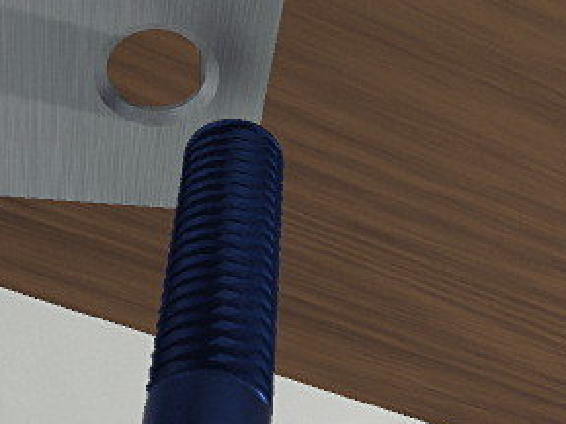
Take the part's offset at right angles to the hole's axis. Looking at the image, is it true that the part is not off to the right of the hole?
No
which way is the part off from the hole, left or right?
right
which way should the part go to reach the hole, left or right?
left
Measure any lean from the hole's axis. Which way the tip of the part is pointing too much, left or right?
It points too much to the right.
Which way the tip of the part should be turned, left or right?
It should be turned to the left.
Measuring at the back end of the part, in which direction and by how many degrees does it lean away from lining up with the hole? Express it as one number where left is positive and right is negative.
+6°
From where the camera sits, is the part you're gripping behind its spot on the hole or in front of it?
Behind
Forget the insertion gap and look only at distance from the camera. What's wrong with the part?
Too far from the camera.
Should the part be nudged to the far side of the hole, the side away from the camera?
No
